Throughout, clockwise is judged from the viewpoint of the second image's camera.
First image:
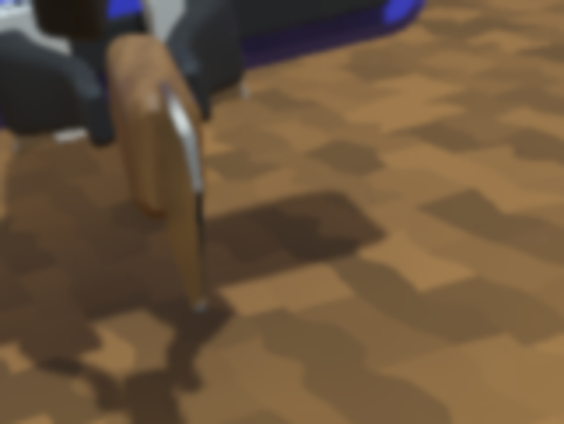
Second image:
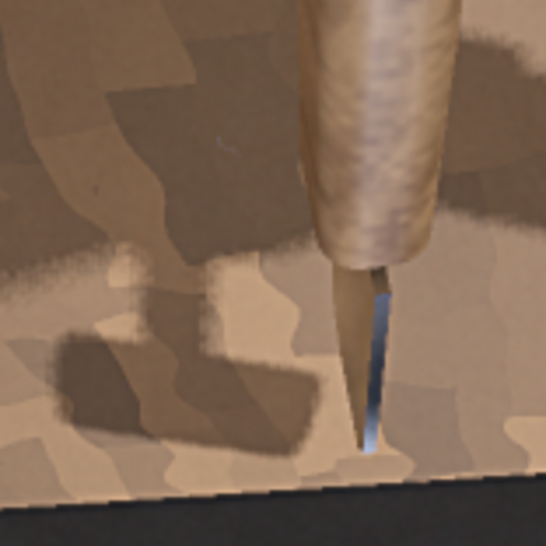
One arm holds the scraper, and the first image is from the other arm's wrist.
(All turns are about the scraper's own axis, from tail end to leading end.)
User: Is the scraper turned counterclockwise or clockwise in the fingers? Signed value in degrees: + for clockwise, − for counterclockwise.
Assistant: -10
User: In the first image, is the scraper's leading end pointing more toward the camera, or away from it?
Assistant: toward
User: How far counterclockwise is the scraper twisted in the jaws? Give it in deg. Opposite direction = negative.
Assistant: +10
